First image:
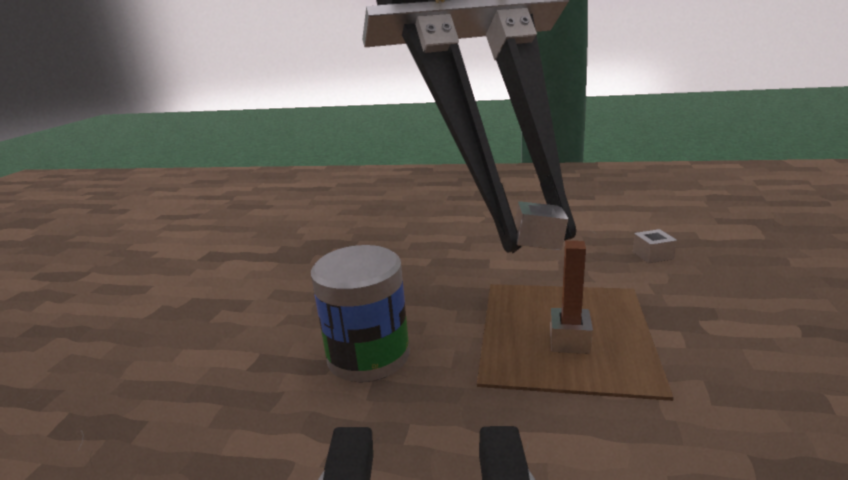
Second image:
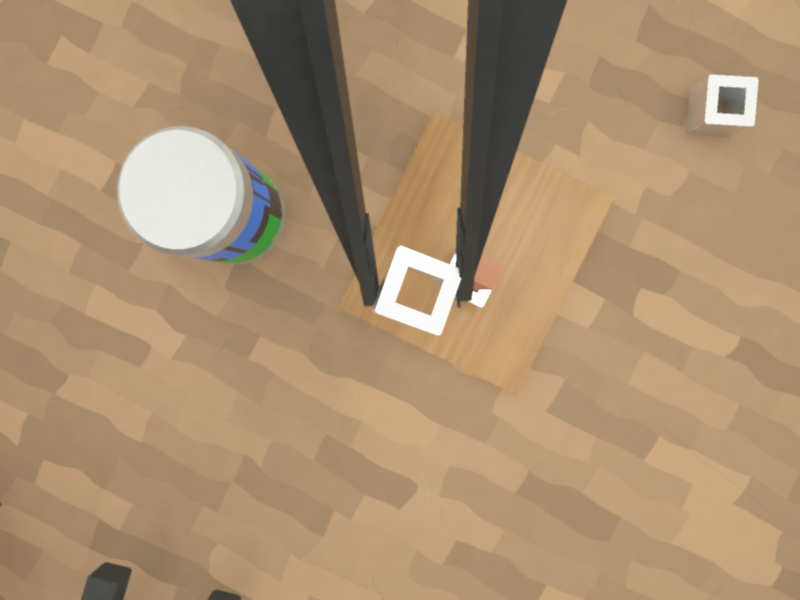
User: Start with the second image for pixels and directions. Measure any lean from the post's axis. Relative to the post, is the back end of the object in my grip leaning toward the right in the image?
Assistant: Yes
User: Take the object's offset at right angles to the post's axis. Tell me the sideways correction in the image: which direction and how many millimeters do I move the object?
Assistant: Right, 24.2 mm
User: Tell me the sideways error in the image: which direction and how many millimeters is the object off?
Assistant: Left, 24.2 mm
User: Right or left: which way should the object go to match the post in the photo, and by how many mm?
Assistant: Right, 24.2 mm
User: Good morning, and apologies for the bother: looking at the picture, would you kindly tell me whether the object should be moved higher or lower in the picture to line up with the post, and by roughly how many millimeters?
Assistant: Higher, by 6.8 mm
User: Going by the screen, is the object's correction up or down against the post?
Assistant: The correction is up on the screen.
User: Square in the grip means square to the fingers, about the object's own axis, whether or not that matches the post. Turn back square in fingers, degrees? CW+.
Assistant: -23°
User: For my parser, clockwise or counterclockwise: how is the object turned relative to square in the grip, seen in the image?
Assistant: clockwise
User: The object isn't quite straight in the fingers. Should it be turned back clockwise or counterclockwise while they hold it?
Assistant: It should be turned back counterclockwise, 23 degrees.
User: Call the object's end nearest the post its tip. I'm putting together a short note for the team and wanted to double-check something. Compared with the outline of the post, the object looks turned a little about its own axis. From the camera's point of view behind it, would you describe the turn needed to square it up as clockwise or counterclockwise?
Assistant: Clockwise
